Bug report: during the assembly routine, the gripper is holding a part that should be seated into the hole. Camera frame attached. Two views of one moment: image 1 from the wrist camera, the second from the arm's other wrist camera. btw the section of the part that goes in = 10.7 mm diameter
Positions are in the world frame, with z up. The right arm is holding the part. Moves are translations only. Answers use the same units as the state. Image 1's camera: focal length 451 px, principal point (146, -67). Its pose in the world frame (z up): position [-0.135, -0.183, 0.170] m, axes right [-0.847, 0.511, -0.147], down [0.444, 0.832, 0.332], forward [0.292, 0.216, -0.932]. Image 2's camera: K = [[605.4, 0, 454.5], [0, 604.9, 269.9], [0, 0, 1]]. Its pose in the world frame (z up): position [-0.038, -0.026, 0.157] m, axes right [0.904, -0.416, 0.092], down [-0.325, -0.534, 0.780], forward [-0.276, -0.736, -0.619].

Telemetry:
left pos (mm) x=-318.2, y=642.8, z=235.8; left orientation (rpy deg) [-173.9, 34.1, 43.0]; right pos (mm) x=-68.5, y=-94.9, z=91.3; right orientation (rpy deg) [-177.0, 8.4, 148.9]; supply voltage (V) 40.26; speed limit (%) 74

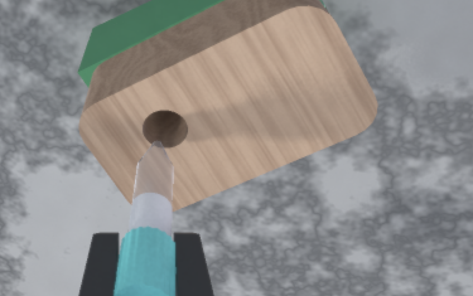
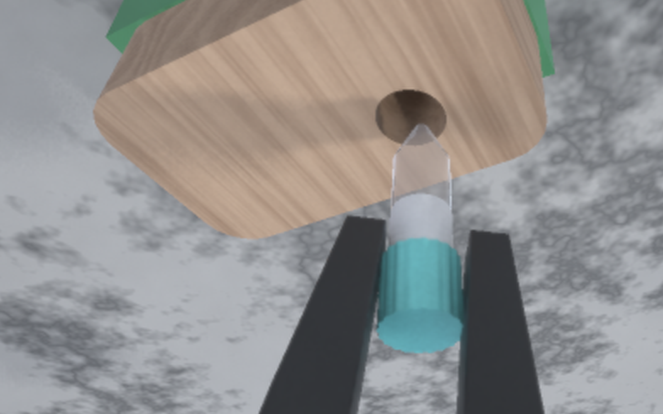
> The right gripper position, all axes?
x=-68.5, y=-94.9, z=91.3
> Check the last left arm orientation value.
[-173.9, 34.1, 43.0]
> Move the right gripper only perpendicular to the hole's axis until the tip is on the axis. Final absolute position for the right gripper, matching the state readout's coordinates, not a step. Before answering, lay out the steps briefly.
Now at x=-68.5, y=-94.9, z=91.3
Move by x=-2.8, y=-0.2, z=-0.3
x: -68.5 - 2.8 = -71.3
y: -94.9 - 0.2 = -95.1
z: 91.3 - 0.3 = 91.0
Answer: x=-71.3, y=-95.1, z=91.0
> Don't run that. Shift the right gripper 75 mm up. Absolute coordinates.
x=-68.5, y=-94.9, z=166.3
